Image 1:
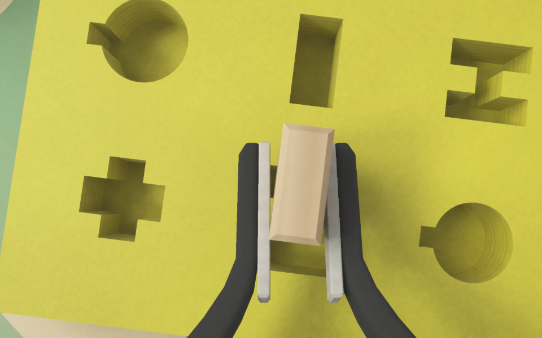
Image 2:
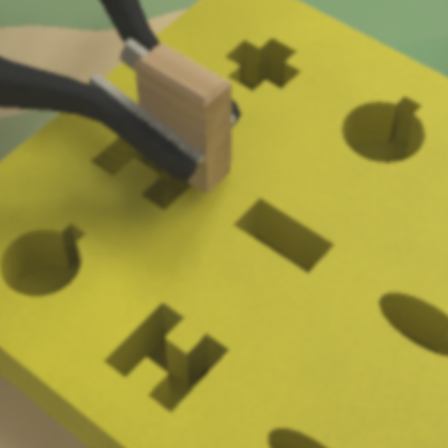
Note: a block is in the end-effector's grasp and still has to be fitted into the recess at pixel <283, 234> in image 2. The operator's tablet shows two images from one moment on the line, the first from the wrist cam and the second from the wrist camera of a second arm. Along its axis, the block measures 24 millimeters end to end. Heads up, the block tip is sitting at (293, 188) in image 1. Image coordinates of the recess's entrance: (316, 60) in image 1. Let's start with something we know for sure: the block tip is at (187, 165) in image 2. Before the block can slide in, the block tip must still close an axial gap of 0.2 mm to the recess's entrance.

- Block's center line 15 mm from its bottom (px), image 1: (298, 185)
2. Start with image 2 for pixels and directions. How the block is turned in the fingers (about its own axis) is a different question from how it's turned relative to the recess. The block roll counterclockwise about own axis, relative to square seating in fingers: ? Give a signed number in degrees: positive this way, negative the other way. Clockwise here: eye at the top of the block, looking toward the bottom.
-7
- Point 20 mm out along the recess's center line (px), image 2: (289, 158)
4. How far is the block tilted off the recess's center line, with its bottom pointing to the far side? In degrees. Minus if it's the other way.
0
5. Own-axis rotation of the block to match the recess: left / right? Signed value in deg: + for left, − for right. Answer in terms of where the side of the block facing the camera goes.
0
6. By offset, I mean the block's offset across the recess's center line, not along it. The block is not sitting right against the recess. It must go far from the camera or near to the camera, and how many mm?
Near to the camera, by 15.2 mm.
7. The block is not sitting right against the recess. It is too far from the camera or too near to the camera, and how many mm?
Too far from the camera, by 15.2 mm.
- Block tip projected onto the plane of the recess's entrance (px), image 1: (293, 188)
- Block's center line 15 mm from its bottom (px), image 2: (184, 108)
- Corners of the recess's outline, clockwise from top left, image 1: (300, 13), (343, 18), (332, 108), (289, 103)
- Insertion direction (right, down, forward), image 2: [0.02, 0.58, 0.81]
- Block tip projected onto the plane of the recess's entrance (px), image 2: (187, 166)
